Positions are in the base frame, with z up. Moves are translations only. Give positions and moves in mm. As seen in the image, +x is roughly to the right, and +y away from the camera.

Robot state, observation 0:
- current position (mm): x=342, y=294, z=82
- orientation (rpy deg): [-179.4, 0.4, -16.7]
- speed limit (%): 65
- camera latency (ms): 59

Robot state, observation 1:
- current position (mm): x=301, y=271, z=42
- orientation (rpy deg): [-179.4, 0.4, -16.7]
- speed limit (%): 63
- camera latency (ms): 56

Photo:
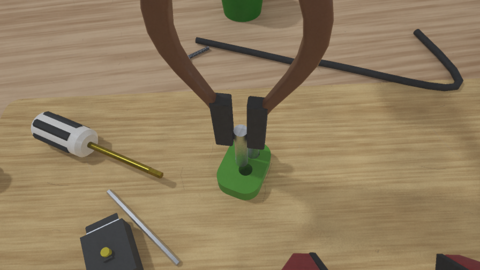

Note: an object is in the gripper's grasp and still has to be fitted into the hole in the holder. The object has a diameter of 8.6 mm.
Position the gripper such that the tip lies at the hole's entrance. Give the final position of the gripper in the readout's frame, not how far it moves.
x=303, y=265, z=41
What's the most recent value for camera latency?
56 ms
